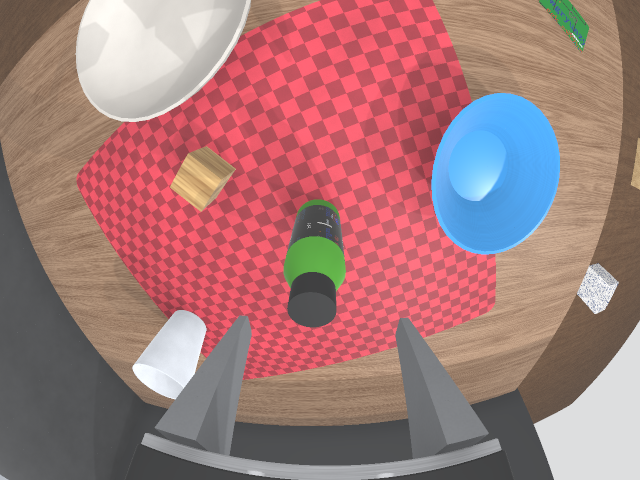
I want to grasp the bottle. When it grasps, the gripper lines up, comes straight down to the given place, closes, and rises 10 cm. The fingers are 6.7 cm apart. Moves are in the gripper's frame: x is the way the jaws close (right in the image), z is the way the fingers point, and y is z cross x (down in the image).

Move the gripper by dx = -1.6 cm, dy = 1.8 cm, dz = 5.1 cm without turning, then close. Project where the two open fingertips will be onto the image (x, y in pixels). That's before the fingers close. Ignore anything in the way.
(248, 285) and (352, 287)

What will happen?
It's held firmly, and lifts cleanly.

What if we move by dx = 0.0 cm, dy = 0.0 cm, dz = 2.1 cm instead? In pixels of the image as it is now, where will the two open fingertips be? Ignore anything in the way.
(258, 294) and (389, 296)

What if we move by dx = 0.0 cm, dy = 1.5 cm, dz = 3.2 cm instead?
(266, 302) and (381, 303)

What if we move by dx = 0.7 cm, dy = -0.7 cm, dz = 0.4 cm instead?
(263, 308) and (412, 309)

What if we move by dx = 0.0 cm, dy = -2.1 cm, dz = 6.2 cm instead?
(269, 222) and (380, 224)

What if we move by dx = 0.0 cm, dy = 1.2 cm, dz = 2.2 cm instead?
(262, 310) and (385, 311)

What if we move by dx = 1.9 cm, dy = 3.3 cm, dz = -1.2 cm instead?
(293, 386) and (422, 381)

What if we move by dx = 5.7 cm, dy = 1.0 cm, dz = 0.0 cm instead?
(373, 340) and (491, 329)

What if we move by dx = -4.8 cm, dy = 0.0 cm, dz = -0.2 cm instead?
(160, 316) and (289, 329)
